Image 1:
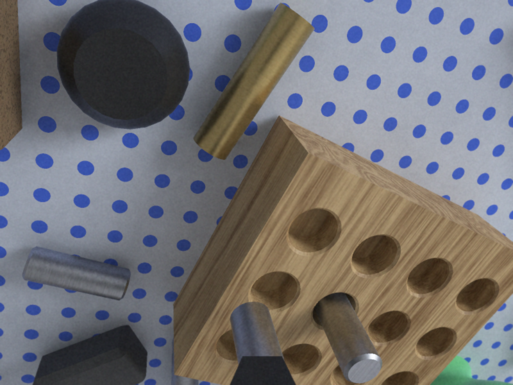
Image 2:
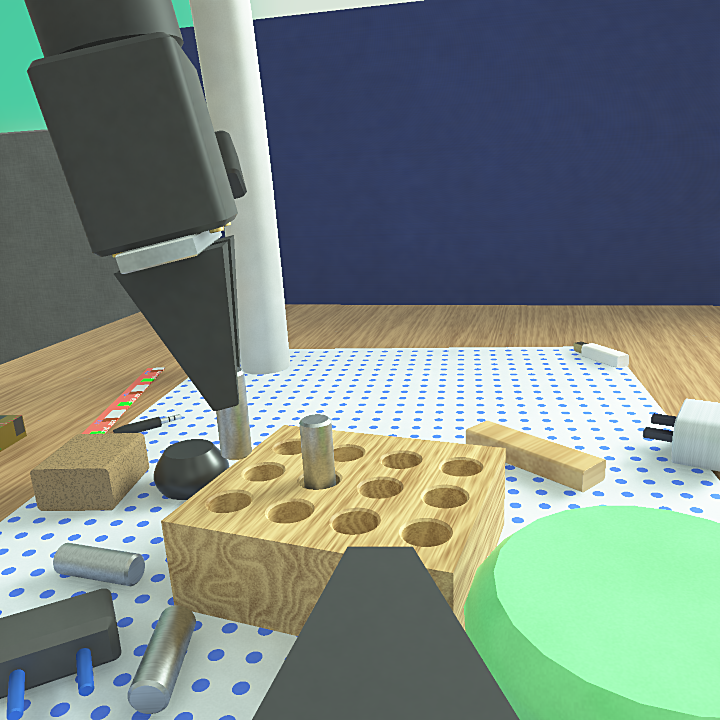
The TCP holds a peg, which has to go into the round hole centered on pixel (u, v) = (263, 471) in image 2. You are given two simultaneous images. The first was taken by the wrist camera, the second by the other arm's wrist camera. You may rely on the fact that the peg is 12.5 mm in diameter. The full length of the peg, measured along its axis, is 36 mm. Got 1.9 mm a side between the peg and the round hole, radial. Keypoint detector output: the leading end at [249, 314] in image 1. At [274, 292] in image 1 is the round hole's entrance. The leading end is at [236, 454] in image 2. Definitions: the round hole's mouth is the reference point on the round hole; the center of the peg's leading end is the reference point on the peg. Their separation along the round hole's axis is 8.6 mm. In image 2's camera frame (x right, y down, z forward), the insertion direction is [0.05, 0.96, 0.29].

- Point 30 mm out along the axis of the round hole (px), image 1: [298, 366]
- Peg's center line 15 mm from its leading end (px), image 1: [259, 353]
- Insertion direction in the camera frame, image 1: [-0.18, -0.45, 0.87]
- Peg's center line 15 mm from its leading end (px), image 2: [233, 420]
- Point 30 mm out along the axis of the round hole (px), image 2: [256, 402]
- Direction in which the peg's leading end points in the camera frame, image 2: [0.03, 0.95, 0.32]
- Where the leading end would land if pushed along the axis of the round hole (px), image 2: [238, 473]
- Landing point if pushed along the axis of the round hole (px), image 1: [244, 295]
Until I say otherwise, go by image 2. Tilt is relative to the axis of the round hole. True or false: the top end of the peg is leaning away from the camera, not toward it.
False
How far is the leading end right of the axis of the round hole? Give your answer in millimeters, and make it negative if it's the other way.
-10.0
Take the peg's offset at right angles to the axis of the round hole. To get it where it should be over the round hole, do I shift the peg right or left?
right
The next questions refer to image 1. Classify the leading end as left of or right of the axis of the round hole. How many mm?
Left, 9.7 mm
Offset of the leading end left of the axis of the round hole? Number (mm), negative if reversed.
9.7
